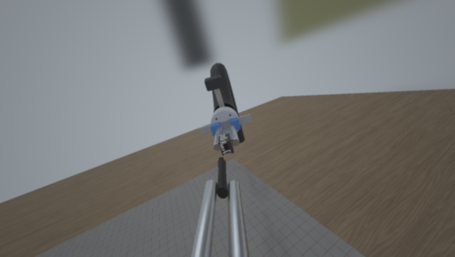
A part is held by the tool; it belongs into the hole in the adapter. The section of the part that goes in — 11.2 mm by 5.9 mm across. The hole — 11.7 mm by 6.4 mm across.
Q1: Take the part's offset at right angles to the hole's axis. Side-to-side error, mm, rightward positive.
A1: -5.9 mm
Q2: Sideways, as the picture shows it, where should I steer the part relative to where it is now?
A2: Further right
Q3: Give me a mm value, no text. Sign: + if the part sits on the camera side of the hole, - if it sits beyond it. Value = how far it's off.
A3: -6.6
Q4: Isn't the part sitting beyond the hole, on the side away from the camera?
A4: Yes
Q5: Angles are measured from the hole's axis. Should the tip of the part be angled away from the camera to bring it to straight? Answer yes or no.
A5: yes
